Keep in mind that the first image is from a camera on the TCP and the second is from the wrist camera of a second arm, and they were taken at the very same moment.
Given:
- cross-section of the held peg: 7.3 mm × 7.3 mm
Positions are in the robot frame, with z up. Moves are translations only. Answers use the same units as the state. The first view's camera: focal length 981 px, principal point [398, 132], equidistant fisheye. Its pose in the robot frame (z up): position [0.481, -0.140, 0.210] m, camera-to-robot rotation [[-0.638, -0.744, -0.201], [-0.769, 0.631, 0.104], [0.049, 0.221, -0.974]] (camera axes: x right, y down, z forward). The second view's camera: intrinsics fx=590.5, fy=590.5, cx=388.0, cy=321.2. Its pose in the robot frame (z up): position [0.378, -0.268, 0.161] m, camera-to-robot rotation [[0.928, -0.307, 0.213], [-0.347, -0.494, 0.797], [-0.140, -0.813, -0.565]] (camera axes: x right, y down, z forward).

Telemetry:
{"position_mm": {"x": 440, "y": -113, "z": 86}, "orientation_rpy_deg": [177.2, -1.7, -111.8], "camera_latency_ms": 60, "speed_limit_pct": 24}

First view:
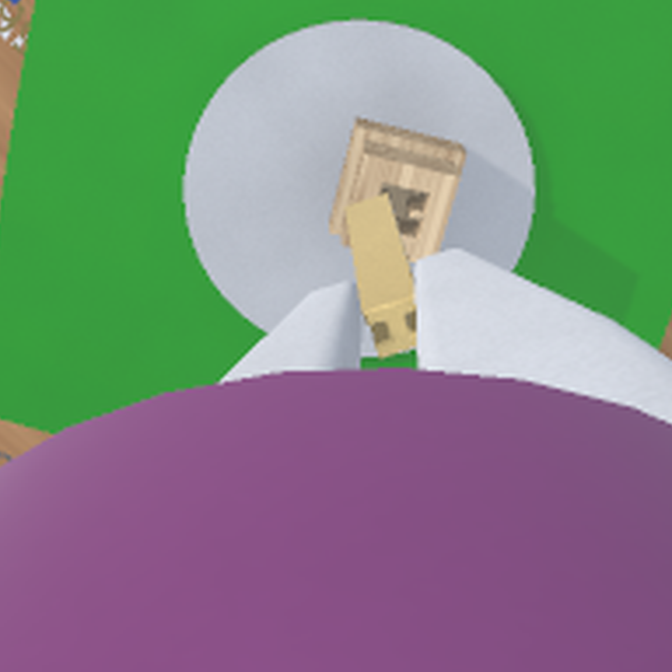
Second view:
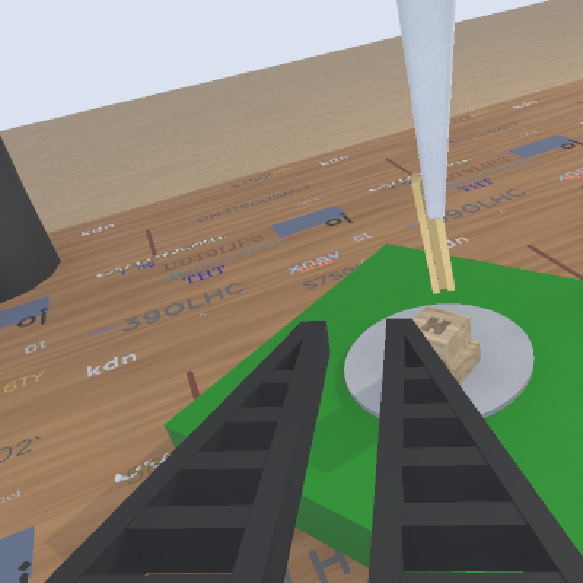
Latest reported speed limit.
24%

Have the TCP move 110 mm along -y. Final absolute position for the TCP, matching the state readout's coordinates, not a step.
{"x": 440, "y": -223, "z": 86}

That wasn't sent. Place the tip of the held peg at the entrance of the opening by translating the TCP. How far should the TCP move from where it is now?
{"x": -5, "y": -2, "z": -12}
